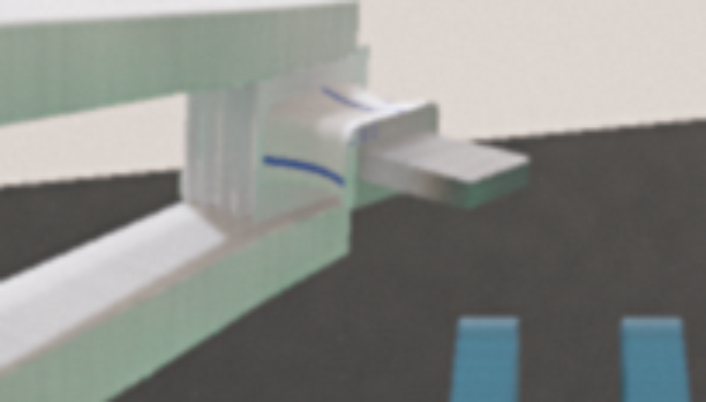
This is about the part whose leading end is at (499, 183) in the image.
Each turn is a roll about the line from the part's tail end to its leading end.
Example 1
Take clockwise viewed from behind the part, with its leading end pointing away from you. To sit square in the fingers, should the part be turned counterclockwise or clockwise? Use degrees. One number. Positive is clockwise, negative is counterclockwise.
+1
